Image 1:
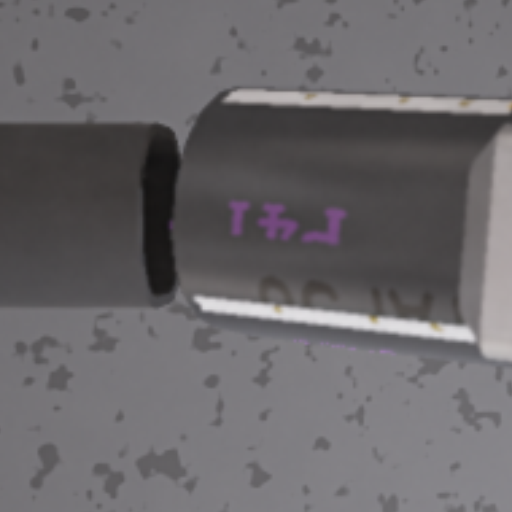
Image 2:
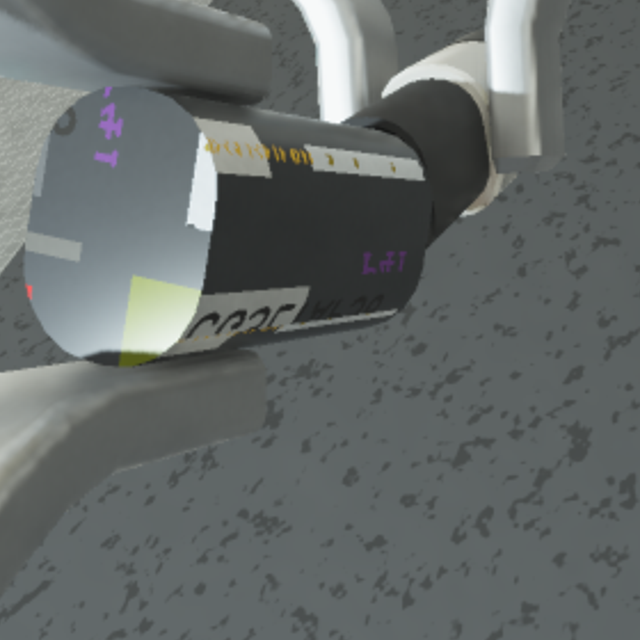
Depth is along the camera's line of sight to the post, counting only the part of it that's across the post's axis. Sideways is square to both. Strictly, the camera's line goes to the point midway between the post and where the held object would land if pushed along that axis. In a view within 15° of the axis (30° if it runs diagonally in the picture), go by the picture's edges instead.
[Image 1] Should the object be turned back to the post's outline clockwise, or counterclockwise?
counterclockwise
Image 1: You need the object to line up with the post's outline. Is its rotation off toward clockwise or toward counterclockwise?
It's off toward clockwise.
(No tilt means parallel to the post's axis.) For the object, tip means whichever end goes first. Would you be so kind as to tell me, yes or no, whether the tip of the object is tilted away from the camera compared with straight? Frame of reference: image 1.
Yes
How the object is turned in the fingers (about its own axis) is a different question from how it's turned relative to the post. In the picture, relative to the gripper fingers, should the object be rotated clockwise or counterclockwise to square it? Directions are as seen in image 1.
It should be rotated counterclockwise.
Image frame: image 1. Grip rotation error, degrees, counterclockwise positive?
-9°
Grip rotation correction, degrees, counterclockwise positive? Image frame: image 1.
+9°
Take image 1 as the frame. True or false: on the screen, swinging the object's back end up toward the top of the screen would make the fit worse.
False
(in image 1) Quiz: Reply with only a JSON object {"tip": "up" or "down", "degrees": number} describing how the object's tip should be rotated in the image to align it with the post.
{"tip": "down", "degrees": 4}
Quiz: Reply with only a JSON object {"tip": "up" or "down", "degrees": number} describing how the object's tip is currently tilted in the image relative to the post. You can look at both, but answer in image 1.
{"tip": "up", "degrees": 4}
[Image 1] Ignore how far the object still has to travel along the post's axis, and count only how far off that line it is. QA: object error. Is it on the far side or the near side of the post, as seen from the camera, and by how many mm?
Far side, 2.2 mm
